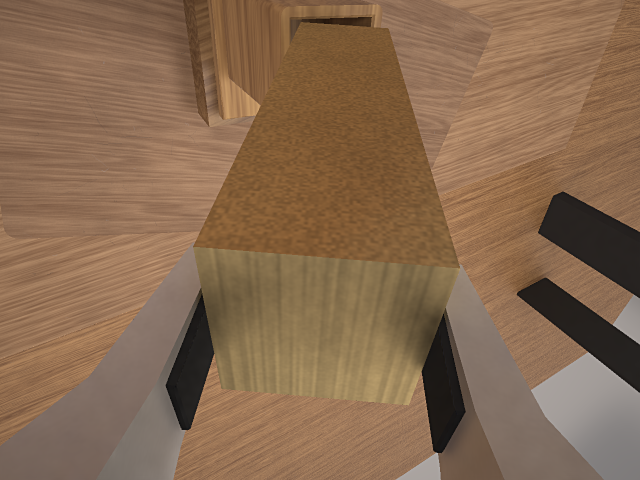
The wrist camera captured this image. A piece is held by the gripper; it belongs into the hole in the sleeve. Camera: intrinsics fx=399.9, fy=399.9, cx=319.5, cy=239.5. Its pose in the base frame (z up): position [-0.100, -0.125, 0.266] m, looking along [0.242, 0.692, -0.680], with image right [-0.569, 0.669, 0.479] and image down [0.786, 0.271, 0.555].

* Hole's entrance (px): (331, 68)
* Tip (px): (340, 70)
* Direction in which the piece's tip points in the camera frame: [0.07, -0.63, 0.77]
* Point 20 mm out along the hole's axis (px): (356, 81)
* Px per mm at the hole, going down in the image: 2.5
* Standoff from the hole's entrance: 11 mm
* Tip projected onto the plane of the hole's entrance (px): (327, 63)
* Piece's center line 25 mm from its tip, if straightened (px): (375, 88)
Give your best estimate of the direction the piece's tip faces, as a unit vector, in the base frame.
[-0.35, 0.41, -0.84]
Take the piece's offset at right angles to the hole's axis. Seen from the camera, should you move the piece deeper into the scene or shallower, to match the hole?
Deeper
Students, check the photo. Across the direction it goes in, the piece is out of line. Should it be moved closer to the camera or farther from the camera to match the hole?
Farther
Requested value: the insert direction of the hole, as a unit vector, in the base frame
[0.00, 0.00, -1.00]
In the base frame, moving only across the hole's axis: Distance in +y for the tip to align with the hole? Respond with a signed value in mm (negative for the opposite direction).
3
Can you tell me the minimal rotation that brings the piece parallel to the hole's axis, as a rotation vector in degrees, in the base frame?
[-25, -21, 0]
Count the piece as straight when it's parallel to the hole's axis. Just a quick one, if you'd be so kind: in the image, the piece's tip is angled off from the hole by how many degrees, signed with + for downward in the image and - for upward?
-15°
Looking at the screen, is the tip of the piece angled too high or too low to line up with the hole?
Too high
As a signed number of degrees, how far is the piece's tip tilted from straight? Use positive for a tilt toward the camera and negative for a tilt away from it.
-29°
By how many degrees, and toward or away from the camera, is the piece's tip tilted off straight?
29 degrees, away from the camera.
